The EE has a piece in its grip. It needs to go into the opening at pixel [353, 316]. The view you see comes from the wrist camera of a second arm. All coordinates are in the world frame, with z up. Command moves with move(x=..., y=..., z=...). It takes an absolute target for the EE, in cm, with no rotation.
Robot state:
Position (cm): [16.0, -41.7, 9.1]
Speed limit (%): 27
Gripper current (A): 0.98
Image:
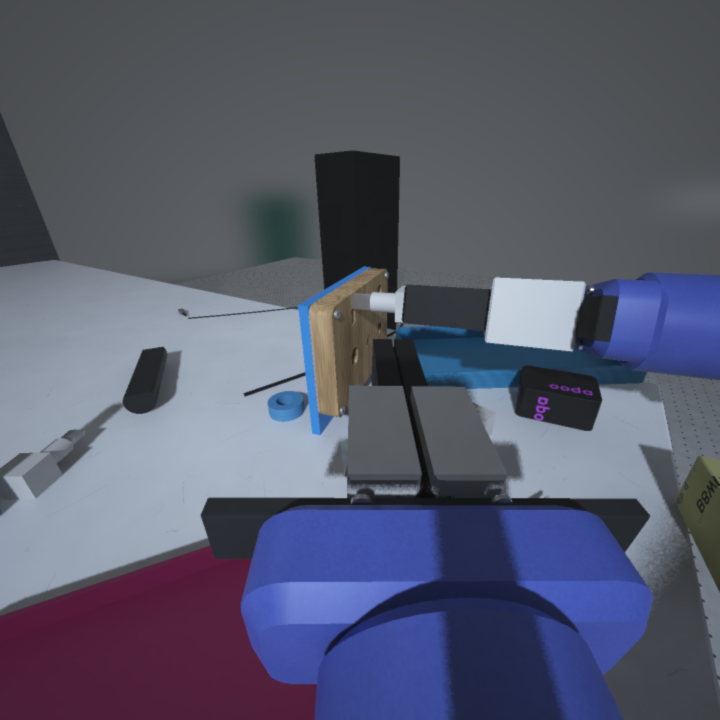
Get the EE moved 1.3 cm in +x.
move(x=17.3, y=-41.7, z=9.1)
